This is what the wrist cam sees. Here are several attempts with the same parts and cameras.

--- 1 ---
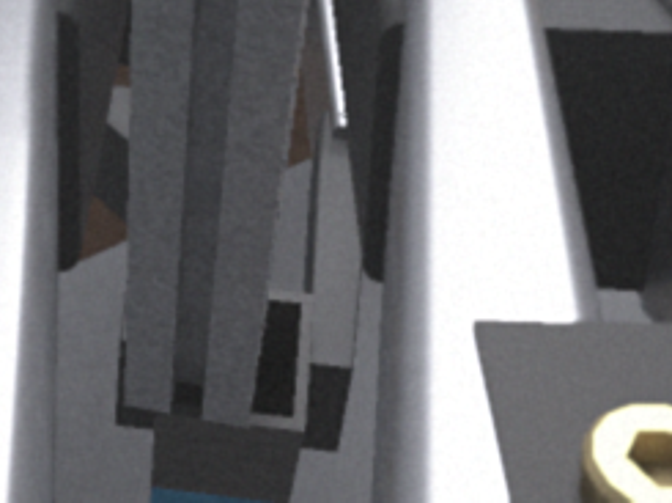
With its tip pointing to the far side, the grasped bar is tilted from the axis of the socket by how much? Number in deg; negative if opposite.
-1.8
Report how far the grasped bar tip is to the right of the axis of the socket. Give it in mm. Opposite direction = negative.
-5
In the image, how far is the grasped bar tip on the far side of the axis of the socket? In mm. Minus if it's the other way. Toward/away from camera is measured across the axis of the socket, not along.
-2
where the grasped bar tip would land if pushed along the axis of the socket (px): (197, 361)

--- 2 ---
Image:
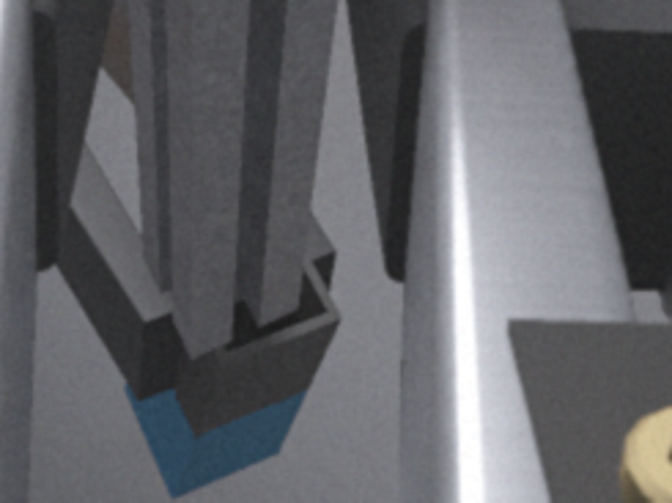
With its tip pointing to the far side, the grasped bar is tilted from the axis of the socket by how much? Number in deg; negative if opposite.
7.4
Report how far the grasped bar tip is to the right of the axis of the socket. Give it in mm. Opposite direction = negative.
-4
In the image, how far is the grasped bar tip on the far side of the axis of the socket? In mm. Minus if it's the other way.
-5
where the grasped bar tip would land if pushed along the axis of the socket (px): (212, 304)

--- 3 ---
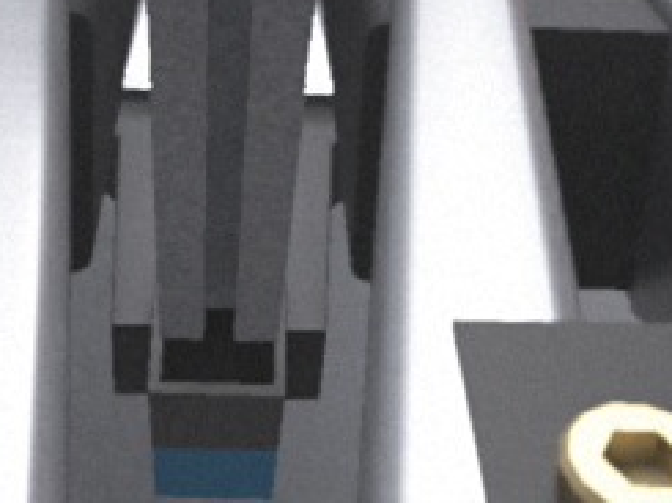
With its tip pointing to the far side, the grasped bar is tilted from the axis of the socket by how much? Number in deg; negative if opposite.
0.0
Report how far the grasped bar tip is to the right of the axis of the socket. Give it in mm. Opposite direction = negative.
0
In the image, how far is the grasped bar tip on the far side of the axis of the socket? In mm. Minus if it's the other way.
0
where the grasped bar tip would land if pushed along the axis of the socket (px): (219, 327)

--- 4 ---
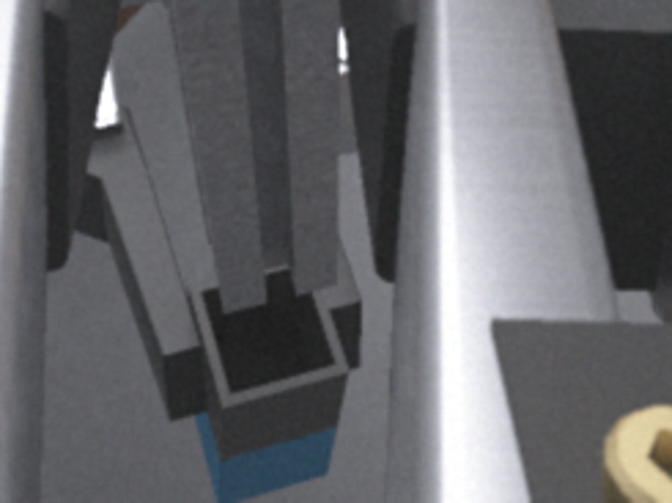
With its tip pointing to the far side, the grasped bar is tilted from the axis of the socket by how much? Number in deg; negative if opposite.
4.1
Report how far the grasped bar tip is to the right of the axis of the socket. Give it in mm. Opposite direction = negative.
-1
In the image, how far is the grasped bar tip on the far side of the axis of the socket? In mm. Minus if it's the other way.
3
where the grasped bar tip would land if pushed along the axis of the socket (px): (261, 308)

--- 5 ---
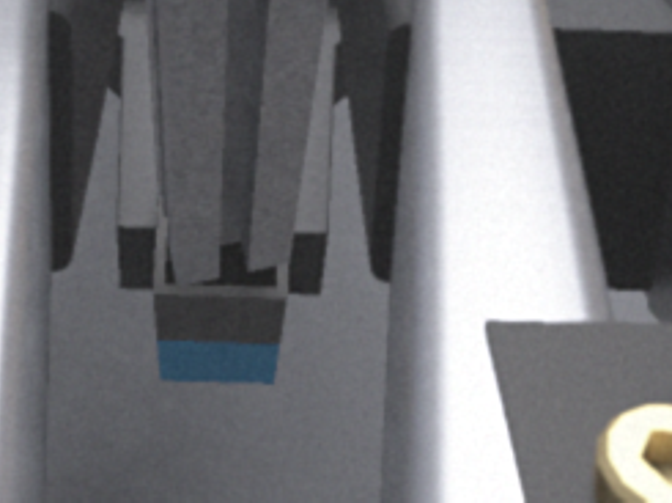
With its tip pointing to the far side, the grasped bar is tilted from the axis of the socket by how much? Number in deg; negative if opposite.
0.0
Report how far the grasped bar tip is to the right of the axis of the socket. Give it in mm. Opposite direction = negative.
0
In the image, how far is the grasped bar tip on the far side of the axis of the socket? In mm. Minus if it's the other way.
-2
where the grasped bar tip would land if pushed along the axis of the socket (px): (220, 242)

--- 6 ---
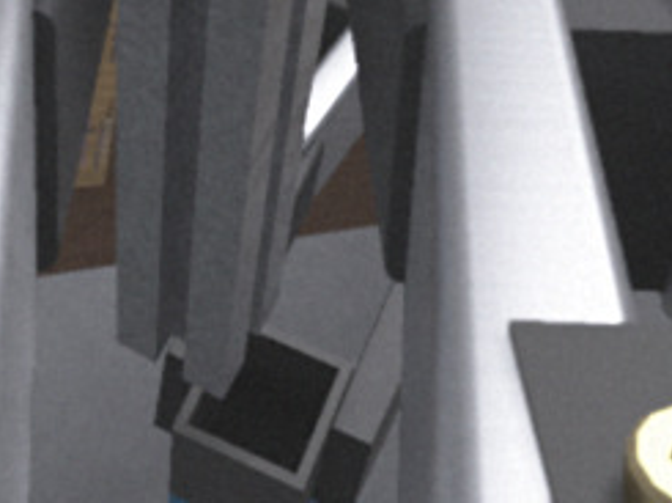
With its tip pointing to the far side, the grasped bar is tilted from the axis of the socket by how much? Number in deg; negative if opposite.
-0.3
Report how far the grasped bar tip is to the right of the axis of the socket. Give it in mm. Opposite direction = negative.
-9
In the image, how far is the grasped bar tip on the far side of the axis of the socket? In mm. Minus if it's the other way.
3
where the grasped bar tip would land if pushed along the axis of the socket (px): (195, 363)

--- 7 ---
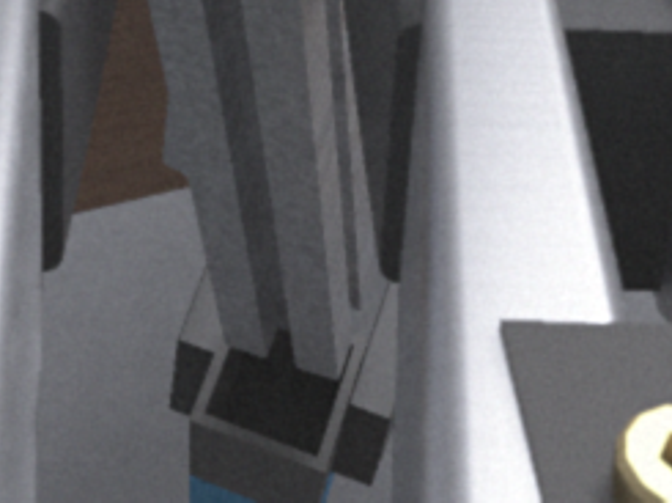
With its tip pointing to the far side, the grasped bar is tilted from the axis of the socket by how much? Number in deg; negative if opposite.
-1.5
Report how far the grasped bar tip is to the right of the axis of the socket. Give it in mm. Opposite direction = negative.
1
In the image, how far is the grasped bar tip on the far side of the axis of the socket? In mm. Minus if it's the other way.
6
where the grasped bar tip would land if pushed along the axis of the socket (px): (296, 338)
